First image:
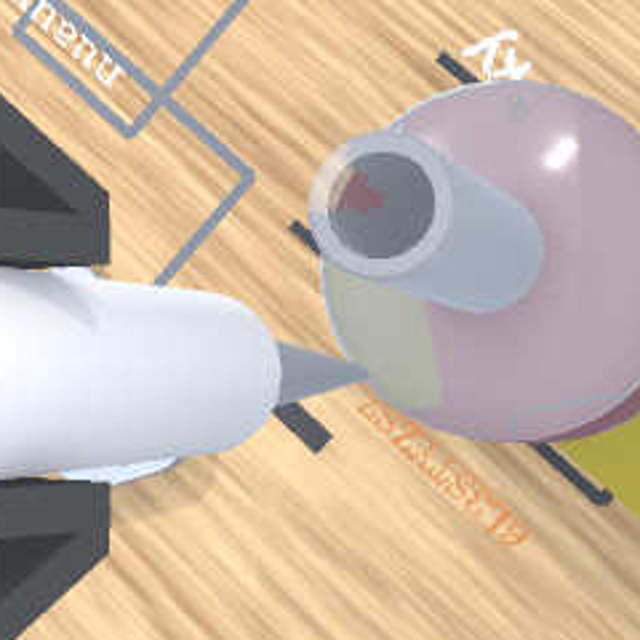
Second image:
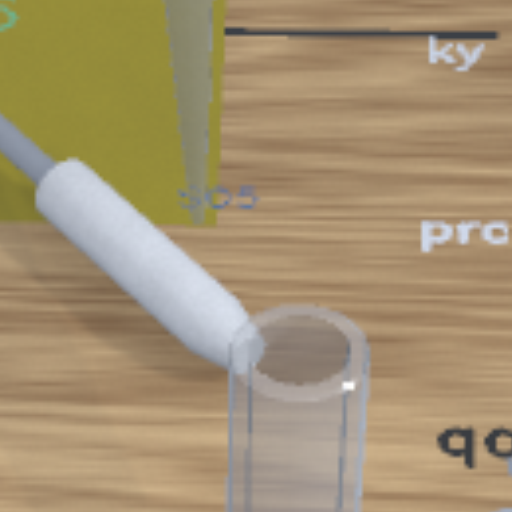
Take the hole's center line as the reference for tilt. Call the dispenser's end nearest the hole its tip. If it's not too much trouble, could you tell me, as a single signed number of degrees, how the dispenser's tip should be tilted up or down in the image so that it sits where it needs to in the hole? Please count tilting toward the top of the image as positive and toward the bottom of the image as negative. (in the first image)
-2°
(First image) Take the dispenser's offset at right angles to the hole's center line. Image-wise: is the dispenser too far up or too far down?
Too far down
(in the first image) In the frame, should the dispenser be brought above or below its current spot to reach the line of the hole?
Above
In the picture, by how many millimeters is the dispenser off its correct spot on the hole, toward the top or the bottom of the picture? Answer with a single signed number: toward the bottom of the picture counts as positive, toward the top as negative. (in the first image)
+15.1 mm
